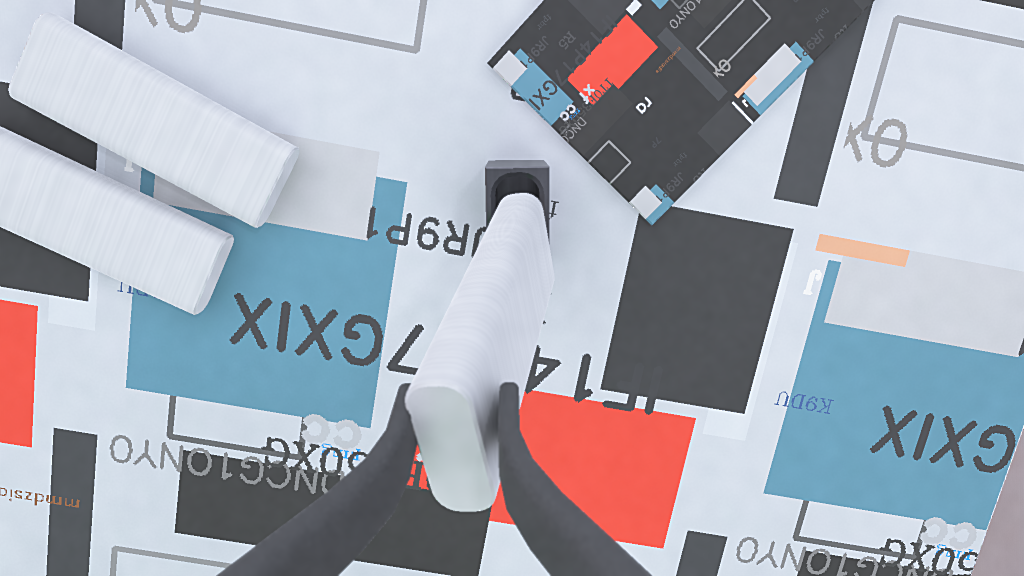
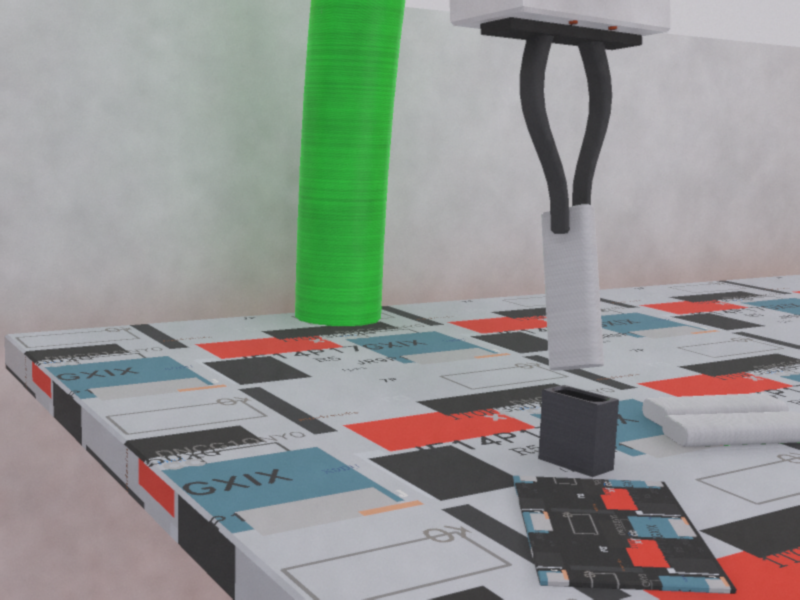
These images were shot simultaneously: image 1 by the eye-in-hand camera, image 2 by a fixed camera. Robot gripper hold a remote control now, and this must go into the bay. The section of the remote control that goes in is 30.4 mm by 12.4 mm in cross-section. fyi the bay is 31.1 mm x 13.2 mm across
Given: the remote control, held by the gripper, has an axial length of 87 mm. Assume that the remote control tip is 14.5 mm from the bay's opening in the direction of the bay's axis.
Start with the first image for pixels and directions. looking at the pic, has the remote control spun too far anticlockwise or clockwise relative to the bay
anticlockwise

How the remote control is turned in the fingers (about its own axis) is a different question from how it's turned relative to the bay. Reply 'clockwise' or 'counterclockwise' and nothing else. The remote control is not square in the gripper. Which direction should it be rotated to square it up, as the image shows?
clockwise

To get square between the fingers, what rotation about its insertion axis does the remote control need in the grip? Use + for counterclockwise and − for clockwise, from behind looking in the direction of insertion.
-10°

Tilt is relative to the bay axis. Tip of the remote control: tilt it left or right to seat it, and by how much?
Left by 10°

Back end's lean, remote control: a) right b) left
b

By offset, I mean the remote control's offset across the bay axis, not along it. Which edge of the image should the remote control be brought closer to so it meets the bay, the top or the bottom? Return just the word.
top

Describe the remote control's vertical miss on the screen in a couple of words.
Too far down

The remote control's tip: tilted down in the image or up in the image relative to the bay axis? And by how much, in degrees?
17° up

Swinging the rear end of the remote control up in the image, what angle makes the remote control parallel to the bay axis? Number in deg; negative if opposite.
17
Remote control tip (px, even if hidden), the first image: (527, 243)
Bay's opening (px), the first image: (517, 229)
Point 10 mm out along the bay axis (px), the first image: (518, 234)
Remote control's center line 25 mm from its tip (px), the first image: (511, 286)
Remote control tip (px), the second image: (576, 367)
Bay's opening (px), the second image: (580, 394)
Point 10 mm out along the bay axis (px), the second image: (581, 376)
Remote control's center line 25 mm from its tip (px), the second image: (573, 321)
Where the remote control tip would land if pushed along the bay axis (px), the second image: (574, 394)
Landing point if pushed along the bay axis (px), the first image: (526, 235)

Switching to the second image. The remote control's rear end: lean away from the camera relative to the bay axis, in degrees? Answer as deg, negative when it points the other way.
19

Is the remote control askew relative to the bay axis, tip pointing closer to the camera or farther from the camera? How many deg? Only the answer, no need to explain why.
19° closer

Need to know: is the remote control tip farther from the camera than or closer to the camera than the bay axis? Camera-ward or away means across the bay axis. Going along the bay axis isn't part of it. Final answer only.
Closer

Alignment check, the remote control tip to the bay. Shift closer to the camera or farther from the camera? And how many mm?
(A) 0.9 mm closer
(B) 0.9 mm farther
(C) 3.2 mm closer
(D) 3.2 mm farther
B
